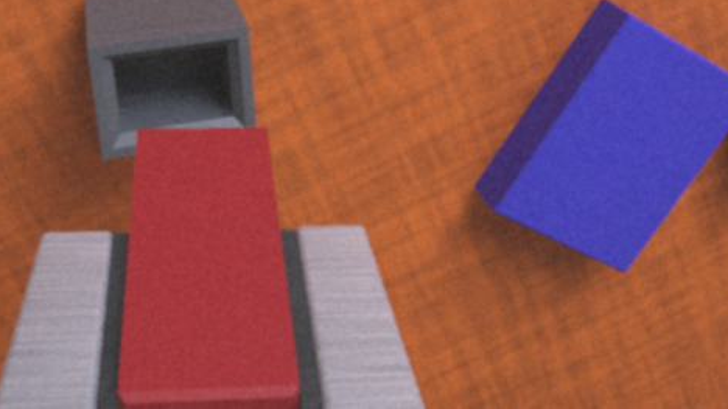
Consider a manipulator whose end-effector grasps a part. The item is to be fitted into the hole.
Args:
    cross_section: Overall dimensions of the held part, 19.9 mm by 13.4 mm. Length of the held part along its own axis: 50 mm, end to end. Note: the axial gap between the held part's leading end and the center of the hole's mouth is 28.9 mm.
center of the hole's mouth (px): (175, 93)
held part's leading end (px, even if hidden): (202, 159)
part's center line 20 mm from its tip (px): (204, 249)
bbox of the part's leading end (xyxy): [143, 128, 260, 189]
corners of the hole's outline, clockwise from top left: (112, 65), (228, 49), (234, 121), (121, 138)
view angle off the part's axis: 38°
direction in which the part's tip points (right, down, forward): [-0.08, -0.46, 0.89]
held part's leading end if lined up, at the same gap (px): (193, 171)
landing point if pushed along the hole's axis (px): (182, 83)
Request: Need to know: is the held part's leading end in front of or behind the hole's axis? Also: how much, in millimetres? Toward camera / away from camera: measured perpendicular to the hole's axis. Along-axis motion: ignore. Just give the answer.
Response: in front, 1.7 mm
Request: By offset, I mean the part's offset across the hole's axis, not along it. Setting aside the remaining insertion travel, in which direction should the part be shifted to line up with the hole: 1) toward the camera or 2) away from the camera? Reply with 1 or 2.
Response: 2
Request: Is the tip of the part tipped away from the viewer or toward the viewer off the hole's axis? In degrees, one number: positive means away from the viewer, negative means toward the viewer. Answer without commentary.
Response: -7
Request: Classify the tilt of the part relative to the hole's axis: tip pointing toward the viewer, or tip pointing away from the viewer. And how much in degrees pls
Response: toward, 7°
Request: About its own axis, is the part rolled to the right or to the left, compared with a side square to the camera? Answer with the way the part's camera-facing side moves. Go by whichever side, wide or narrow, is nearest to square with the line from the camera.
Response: right
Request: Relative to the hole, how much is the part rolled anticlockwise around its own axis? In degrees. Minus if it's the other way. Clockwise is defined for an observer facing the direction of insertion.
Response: -5
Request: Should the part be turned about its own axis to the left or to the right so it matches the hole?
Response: left
